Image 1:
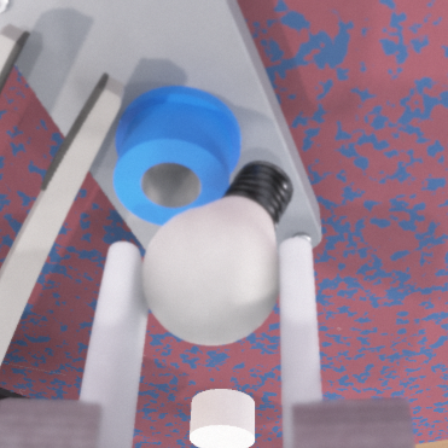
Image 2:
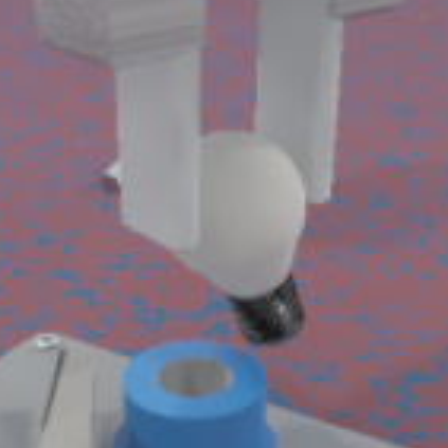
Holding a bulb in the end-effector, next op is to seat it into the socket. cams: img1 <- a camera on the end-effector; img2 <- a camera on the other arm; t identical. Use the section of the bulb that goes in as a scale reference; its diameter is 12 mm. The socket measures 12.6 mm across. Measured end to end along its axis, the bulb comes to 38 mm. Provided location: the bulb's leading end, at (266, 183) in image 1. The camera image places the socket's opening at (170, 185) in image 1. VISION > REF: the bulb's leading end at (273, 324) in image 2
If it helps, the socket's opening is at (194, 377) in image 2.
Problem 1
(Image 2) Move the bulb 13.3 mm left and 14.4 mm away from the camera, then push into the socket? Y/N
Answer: No. That move goes the wrong way. Swing the bulb's tail end 17° right and 13° away from the camera, pivoting on its leading end. Shift the bulb 13.3 mm left and 14.4 mm toward the camera. Then push it straight in.

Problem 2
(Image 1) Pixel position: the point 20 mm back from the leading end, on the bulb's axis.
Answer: (226, 250)

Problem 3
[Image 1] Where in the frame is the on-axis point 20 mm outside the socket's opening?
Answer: (159, 258)

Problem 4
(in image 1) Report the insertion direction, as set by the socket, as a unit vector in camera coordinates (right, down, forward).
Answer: [-0.02, -0.78, 0.62]

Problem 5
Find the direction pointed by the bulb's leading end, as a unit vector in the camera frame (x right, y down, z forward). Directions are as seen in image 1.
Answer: [0.34, -0.71, 0.61]

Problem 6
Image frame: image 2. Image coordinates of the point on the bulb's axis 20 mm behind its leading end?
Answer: (242, 236)

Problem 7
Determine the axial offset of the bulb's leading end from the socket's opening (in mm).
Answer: 2.1 mm

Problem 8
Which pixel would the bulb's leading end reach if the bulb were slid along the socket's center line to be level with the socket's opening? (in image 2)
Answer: (273, 334)

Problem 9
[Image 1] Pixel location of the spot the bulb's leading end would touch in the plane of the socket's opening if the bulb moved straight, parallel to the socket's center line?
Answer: (266, 176)
